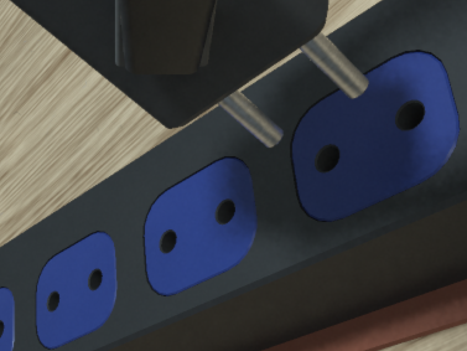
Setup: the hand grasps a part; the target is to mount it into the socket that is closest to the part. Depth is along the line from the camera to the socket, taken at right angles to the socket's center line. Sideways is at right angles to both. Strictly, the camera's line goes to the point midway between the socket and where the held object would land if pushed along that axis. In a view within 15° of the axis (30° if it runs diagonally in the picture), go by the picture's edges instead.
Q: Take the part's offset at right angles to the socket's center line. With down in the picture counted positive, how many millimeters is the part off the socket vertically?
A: 1.5 mm

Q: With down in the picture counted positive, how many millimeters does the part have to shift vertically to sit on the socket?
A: -1.5 mm

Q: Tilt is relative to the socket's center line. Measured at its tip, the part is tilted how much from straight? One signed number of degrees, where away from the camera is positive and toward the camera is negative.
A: -15°

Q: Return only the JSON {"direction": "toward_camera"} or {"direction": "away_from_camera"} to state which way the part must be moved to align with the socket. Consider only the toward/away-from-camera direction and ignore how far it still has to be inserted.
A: {"direction": "away_from_camera"}

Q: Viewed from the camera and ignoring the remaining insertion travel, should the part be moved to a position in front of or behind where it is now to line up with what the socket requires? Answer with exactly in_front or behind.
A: behind

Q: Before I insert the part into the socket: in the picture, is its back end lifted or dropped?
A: Lifted

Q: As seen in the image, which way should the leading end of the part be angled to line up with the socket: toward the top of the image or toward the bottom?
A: top
